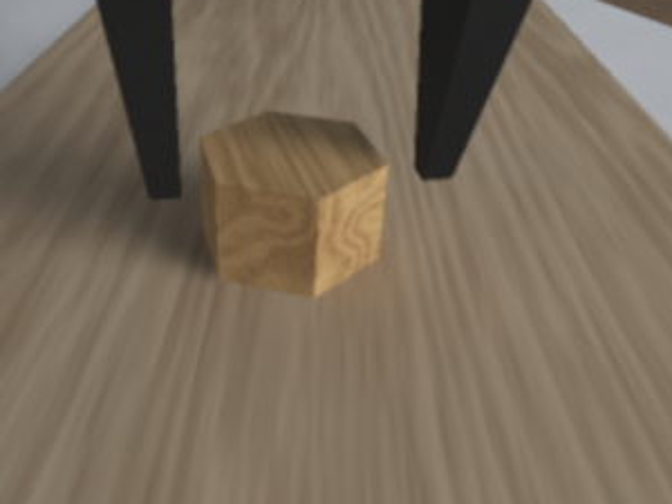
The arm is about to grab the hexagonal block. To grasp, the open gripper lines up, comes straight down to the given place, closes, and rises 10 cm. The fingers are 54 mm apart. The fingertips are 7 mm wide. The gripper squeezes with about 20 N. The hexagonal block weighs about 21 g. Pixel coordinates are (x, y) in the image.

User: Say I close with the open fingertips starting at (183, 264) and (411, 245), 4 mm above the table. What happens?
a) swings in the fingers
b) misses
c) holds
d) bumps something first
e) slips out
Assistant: c
